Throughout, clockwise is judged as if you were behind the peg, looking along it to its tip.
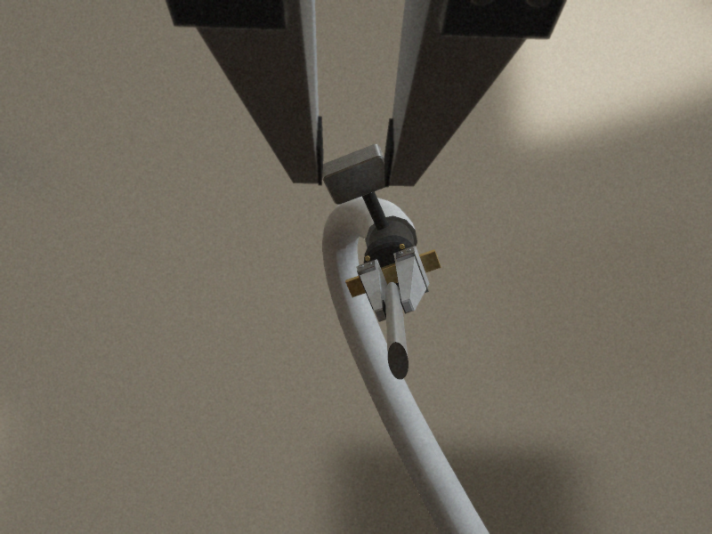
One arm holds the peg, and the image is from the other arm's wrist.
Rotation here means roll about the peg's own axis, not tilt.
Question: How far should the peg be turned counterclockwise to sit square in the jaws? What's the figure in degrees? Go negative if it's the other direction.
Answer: -13
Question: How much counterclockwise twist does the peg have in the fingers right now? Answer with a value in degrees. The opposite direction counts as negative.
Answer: 13
